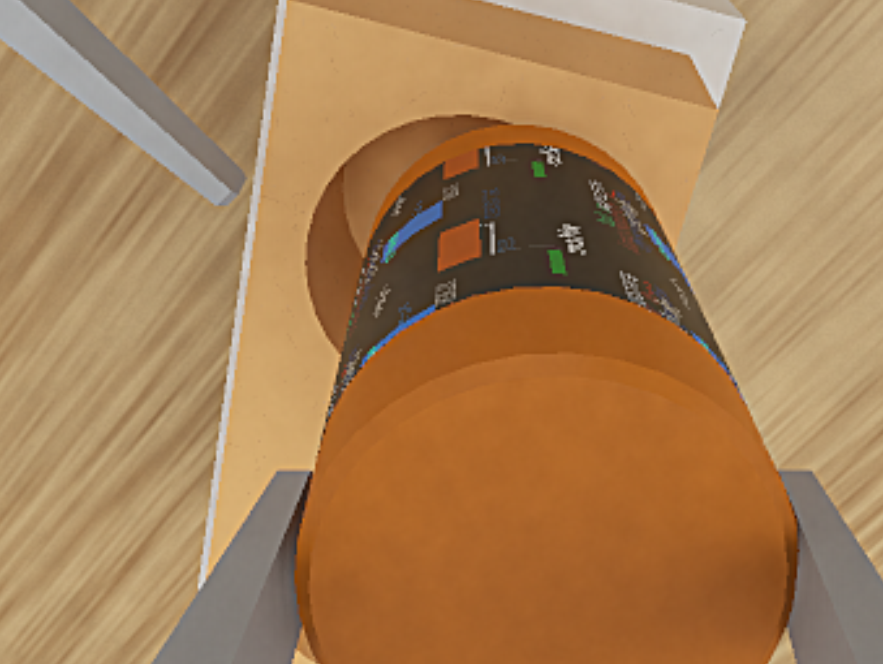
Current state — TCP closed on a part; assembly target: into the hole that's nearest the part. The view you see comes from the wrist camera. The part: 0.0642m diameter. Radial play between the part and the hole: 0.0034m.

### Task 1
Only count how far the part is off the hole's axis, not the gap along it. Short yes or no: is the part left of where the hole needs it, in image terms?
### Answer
No
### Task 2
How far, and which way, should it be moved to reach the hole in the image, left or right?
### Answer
11.5 mm left
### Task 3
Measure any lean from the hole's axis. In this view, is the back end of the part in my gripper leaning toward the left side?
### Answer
No
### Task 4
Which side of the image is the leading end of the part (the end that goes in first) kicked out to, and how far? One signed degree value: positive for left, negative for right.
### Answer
3°
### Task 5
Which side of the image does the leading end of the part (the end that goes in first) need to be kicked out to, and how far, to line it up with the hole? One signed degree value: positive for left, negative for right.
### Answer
-3°
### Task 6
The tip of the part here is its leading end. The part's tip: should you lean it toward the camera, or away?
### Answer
toward
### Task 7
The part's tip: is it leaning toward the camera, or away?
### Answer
away
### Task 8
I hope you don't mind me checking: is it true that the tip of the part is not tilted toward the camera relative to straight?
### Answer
Yes
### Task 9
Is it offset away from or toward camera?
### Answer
Toward
